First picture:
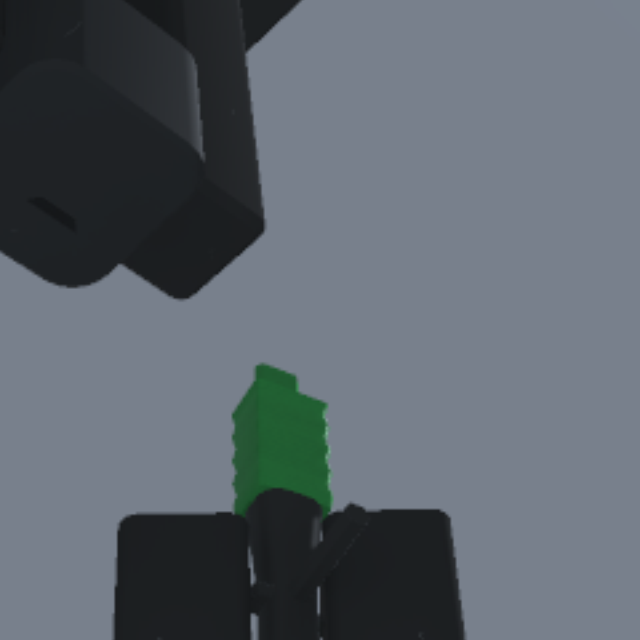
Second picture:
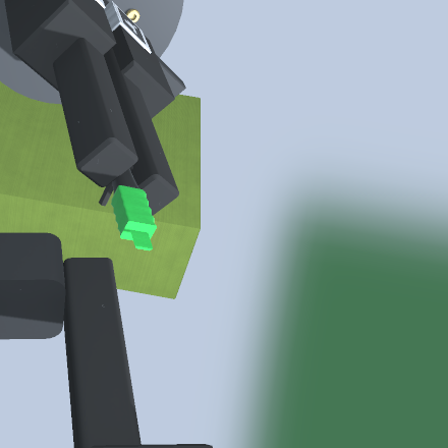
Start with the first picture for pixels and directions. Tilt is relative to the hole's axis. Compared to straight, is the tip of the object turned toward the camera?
No

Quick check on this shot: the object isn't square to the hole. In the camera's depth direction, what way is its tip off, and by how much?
Away from the camera, 3°

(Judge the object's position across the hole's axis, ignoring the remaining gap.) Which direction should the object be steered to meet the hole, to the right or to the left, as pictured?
It should be steered to the left.

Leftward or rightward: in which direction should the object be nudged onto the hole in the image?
Leftward

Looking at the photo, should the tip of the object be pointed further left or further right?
It should be pointed further left.

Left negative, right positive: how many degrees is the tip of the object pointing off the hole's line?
3°

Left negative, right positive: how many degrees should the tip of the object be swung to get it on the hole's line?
-3°

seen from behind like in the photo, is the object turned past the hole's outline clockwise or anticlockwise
anticlockwise

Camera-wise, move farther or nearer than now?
Nearer

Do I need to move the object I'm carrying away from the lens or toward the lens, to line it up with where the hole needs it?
I need to move it toward the lens.
